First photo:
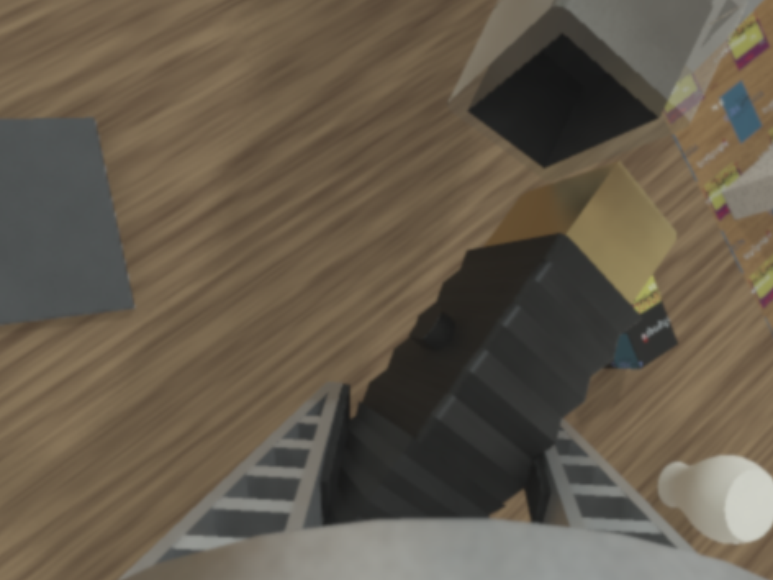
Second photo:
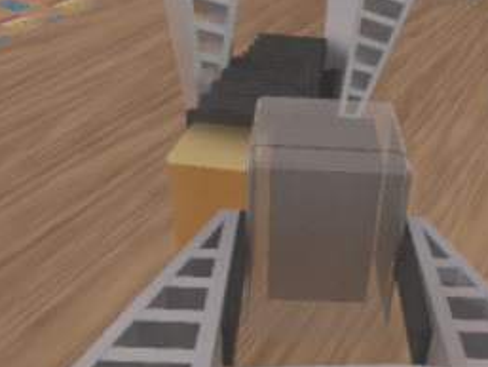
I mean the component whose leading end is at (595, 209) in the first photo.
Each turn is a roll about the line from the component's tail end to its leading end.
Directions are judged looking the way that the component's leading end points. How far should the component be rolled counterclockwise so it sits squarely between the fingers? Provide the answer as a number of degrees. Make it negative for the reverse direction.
24.2
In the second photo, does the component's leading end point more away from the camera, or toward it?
toward
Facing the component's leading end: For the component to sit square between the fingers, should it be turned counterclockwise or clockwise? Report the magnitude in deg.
24.2° clockwise
